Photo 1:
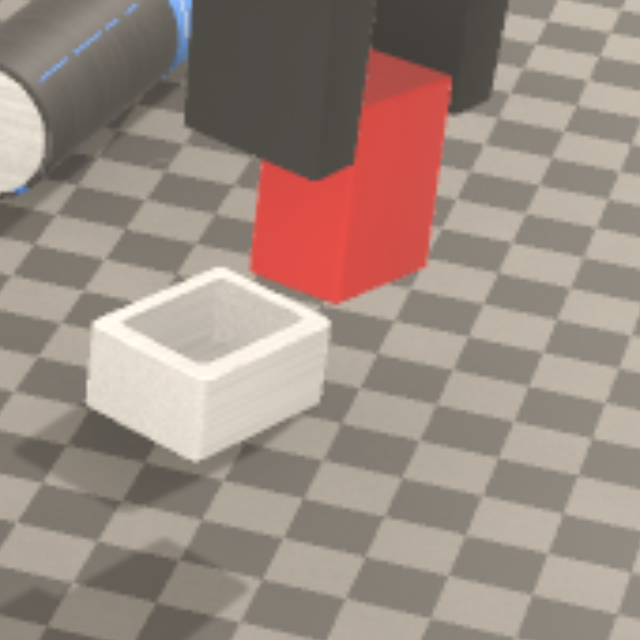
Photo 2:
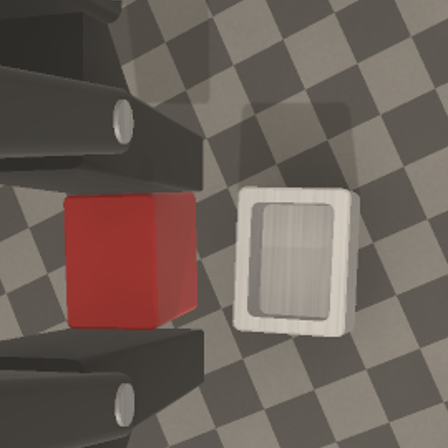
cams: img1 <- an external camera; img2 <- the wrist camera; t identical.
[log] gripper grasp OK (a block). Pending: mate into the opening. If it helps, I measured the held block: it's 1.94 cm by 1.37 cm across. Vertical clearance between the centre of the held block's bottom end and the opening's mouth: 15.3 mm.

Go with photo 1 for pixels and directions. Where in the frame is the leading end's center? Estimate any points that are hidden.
[338, 270]
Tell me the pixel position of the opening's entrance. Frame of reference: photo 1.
[212, 320]
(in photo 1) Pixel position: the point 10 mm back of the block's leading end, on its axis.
[347, 193]
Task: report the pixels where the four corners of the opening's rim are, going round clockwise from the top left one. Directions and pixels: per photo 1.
[117, 322], [221, 276], [307, 318], [203, 366]
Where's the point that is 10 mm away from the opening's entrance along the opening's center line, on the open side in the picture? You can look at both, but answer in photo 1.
[220, 250]
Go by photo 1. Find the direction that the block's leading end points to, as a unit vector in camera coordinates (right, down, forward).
[-0.07, 0.89, 0.44]
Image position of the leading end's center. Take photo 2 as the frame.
[156, 250]
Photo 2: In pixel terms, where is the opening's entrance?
[290, 261]
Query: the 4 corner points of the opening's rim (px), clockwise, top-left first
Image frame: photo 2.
[251, 201], [334, 203], [329, 321], [246, 316]
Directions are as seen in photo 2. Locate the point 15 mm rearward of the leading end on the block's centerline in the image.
[129, 257]
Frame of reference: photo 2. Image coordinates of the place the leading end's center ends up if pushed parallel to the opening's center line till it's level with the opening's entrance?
[184, 250]
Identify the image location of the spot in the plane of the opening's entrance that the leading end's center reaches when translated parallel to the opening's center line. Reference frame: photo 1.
[323, 380]
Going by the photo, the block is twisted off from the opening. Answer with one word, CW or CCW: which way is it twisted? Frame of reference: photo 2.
CCW
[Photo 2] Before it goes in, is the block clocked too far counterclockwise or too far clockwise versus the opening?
counterclockwise
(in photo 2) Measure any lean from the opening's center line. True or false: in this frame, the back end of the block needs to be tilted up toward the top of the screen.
True
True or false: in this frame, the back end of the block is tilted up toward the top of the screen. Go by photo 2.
False
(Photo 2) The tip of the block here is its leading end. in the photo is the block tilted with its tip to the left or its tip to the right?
left
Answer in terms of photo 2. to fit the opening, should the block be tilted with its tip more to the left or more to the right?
right
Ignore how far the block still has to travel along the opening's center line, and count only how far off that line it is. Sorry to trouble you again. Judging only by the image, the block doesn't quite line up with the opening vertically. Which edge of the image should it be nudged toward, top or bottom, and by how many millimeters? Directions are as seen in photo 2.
Bottom, 1.8 mm
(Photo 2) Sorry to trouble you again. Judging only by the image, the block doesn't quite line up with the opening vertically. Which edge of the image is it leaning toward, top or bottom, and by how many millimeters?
Top, 1.8 mm
